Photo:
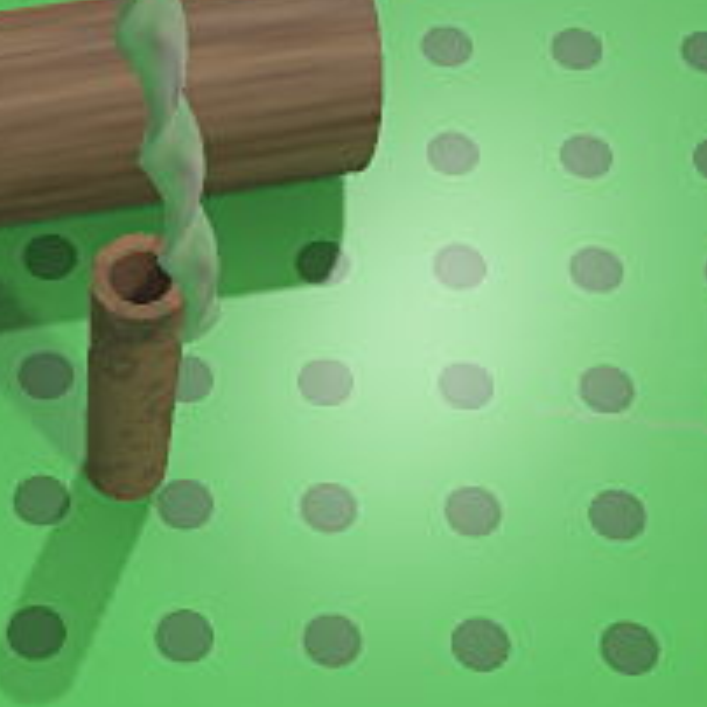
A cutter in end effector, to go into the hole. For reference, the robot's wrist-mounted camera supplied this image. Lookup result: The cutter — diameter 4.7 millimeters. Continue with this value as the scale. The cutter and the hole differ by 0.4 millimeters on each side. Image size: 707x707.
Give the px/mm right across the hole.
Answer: 11.3

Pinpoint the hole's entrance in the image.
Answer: x=141, y=276

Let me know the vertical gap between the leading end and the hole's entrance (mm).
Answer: 4.9 mm

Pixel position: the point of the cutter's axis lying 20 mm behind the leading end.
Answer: x=172, y=167

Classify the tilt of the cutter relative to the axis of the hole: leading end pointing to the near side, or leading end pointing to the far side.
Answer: far side

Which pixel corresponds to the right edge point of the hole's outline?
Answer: x=171, y=279

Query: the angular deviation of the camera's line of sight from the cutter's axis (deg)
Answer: 33°

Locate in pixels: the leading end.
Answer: x=199, y=324

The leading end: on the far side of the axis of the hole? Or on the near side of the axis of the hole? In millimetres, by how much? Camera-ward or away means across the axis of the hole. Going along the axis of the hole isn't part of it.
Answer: near side, 7.8 mm

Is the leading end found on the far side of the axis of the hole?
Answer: no

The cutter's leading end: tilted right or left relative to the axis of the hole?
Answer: right

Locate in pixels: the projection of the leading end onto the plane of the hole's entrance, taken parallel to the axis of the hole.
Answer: x=194, y=357
